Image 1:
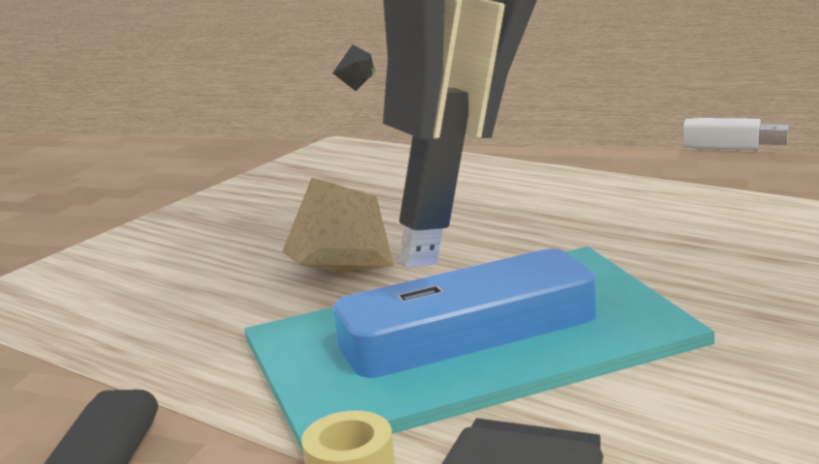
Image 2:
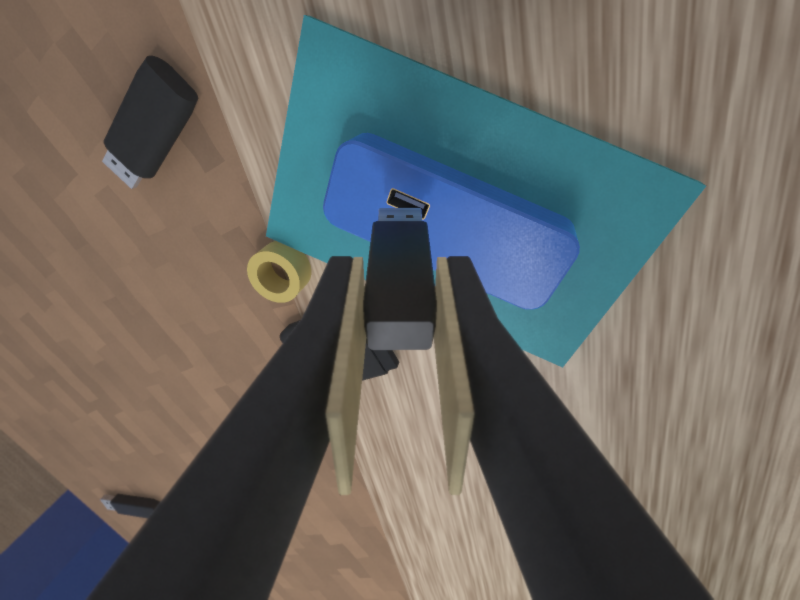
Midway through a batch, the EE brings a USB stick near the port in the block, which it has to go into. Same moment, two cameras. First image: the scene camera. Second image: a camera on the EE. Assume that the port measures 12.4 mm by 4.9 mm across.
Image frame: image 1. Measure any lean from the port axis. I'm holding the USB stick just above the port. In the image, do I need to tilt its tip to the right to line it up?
Yes
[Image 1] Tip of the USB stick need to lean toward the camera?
No
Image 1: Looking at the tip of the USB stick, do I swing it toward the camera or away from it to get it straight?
Away
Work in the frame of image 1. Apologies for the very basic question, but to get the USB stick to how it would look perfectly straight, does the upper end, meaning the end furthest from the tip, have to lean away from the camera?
No
